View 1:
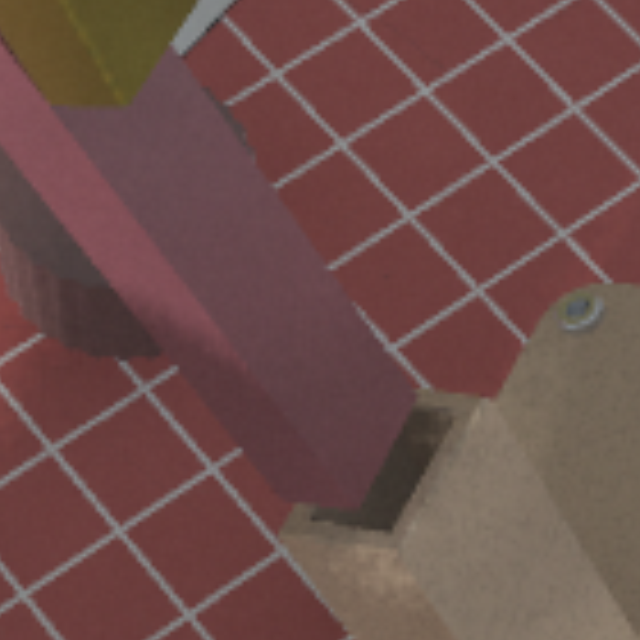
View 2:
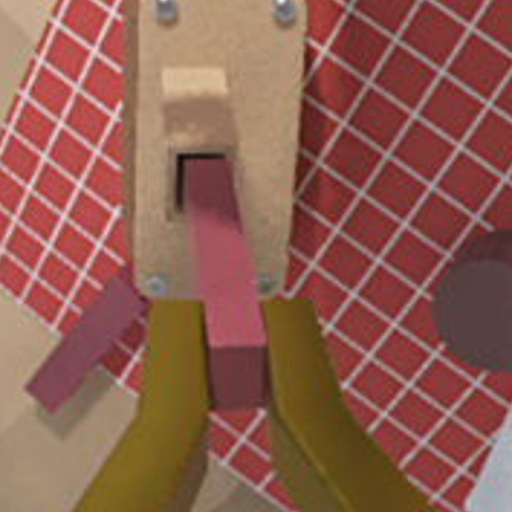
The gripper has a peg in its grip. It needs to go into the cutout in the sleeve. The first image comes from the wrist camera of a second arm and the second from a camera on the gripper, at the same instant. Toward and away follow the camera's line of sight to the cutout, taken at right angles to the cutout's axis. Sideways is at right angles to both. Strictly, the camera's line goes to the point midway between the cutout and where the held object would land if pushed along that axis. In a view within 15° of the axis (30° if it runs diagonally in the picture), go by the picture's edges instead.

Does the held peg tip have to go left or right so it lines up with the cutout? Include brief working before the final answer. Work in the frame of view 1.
Tip at x=351, y=450, cutout at x=381, y=464
Gap along the axis ≈ 3.0 mm
Pushed straight in, it lands at x=366, y=471
Its miss has a component of 17.0 px left
Scale that way ≈ 11.25 px/mm
Offset = 17.0 / 11.25 = 1.5 mm
Final answer: right
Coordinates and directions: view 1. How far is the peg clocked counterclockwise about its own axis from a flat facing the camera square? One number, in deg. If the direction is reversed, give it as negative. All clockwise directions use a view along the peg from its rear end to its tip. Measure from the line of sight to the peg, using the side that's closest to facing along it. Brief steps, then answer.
Across its tip, its midline runs from x=320, y=508 to x=382, y=394
Square to the camera, that would run from x=294, y=493 to x=409, y=408
So it's rolled about 35° counterclockwise
Final answer: 35
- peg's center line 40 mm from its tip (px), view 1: x=122, y=142
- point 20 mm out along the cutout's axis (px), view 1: x=282, y=317
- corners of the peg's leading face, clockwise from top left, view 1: x=344, y=391, x=420, y=398, x=359, y=513, x=283, y=503
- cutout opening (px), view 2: x=198, y=184
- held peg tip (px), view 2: x=205, y=187
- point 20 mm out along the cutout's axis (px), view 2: x=203, y=235
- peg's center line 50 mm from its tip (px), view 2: x=228, y=329
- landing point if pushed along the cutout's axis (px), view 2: x=204, y=179
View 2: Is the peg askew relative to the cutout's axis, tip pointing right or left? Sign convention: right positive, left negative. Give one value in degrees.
-1
